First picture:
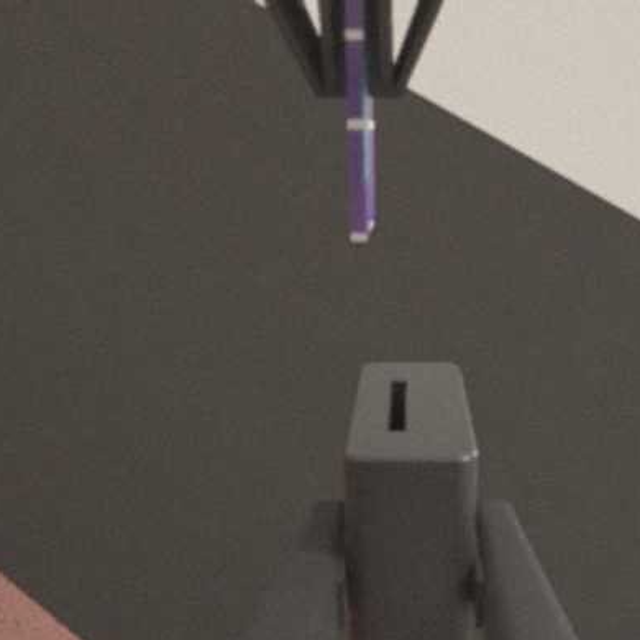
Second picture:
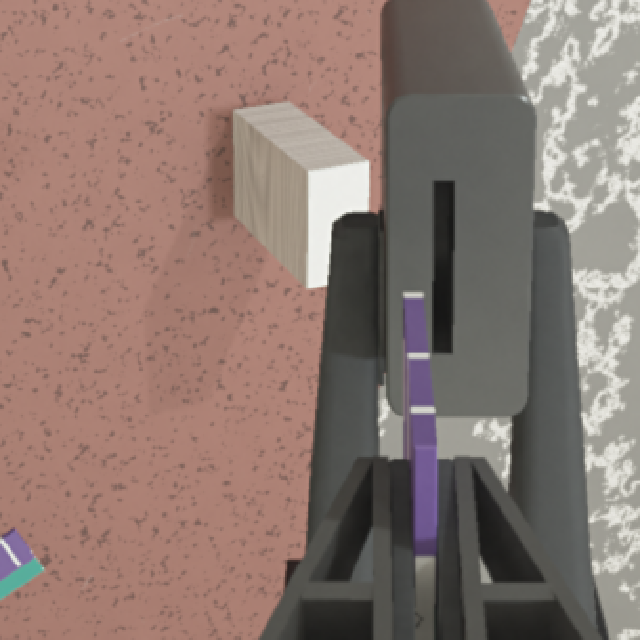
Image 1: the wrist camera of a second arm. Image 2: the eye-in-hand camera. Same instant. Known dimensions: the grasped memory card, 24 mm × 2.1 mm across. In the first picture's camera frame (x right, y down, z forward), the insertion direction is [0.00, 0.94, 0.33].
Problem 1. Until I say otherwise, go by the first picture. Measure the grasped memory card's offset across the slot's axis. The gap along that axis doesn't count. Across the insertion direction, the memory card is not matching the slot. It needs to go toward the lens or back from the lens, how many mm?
Back from the lens, 2.2 mm.

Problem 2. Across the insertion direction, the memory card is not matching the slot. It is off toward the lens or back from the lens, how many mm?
Toward the lens, 2.2 mm.

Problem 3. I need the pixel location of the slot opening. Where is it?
(397, 403)

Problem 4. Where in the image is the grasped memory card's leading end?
(363, 230)

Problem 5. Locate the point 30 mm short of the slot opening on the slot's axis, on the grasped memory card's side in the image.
(396, 220)

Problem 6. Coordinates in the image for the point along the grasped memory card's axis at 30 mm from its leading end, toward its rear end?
(359, 9)

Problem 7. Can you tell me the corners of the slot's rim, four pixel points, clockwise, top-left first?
(391, 380), (406, 380), (405, 431), (387, 431)

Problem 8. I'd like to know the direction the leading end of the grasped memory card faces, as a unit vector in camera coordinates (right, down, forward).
[0.00, 0.94, 0.33]

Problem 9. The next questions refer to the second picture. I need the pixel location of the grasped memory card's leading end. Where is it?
(412, 391)

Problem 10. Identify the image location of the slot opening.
(443, 268)

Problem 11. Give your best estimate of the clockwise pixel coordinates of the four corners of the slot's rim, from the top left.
(433, 180), (455, 180), (452, 354), (431, 354)

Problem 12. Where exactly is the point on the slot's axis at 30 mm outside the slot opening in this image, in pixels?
(458, 377)

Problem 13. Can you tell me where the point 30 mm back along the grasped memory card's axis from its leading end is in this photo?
(423, 553)

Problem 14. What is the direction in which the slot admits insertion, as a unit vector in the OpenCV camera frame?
[0.03, -0.29, 0.96]

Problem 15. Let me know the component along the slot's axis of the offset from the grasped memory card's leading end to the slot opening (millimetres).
28.8 mm

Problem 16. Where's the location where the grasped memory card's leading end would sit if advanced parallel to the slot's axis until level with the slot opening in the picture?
(405, 286)

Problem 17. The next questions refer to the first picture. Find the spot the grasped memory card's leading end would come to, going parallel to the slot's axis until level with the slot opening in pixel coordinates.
(367, 408)

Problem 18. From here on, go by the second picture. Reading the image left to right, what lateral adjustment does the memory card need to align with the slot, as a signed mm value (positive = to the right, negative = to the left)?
+5.1 mm
